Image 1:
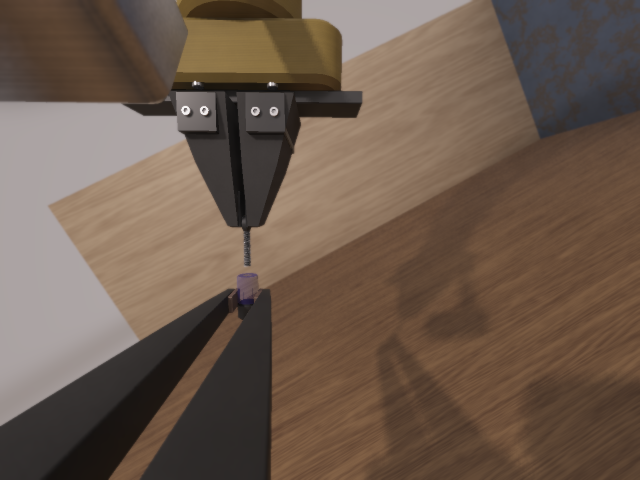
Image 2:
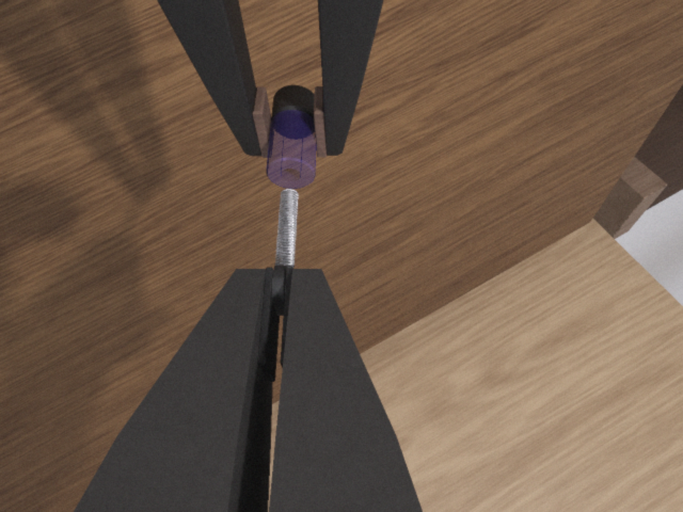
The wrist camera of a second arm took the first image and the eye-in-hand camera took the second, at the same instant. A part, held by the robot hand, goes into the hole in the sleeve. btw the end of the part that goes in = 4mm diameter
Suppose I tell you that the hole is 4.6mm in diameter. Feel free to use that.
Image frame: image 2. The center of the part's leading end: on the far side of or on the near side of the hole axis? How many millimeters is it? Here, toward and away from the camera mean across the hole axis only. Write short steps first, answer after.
Image 2: tip at [289, 193], hole at [290, 175]
Image 1: tip at [247, 265], hole at [247, 275]
Let g be the gap along the axis, d the offset away from image 2's camera, and s the offset to the right in image 2
s ≈ 0.0 mm
In image 2 it looks 4.1 mm out along the axis: 0.79 g + 0.61 d = 4.1
In image 1 it looks 5.0 mm out along the axis: 0.97 g + 0.21 d + 0.09 s = 5.0
Solving: g = 5.1 mm, d = 0.1 mm
Answer: 0.1 mm to the far side
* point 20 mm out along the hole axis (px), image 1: [246, 238]
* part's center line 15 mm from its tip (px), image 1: [246, 238]
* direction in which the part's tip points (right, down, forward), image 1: [-0.01, 0.99, 0.11]
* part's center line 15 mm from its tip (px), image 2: [285, 253]
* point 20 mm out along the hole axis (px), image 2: [285, 252]
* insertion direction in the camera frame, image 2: [0.00, -0.88, 0.47]
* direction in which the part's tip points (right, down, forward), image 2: [0.00, -0.88, 0.47]
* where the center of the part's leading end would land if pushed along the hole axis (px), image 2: [290, 175]
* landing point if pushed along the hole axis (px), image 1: [247, 275]
